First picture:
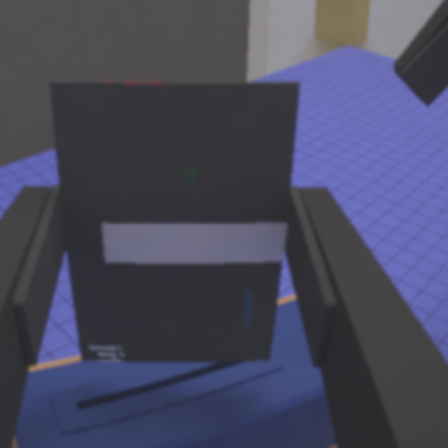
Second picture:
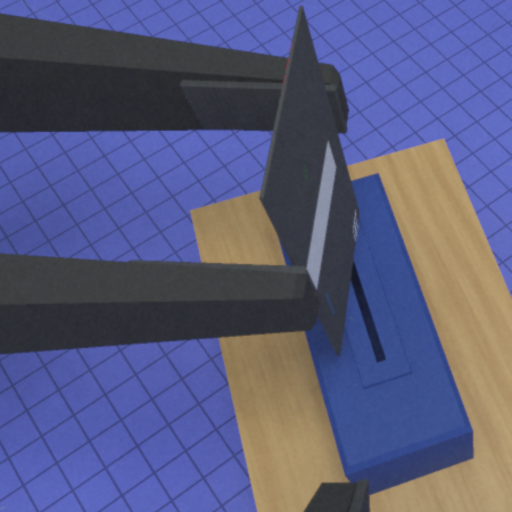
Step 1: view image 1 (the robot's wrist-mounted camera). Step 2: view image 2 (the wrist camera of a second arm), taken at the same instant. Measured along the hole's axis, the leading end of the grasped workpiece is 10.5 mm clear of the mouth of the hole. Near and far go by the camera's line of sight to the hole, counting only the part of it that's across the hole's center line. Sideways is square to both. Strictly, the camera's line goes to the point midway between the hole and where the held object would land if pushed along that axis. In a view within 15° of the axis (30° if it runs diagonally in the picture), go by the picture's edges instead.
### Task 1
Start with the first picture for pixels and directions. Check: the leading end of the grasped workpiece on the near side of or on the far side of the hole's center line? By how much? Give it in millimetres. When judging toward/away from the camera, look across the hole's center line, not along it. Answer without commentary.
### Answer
1.2 mm to the near side
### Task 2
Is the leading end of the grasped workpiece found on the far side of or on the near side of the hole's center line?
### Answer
near side
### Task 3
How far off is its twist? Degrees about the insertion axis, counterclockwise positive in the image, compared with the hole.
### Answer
-22.3
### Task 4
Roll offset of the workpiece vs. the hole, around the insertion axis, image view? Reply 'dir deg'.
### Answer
cw 22.3
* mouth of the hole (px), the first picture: (168, 381)
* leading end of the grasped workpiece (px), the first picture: (175, 362)
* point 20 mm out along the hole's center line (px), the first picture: (167, 336)
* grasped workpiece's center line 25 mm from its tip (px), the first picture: (175, 299)
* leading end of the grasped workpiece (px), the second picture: (349, 281)
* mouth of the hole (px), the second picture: (358, 290)
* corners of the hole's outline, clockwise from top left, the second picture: (333, 226), (341, 223), (386, 359), (377, 362)
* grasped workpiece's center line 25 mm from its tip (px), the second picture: (335, 241)
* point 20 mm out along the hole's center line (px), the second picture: (348, 261)
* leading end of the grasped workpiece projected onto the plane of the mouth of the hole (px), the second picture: (354, 295)
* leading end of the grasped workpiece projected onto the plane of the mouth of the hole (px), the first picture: (175, 384)
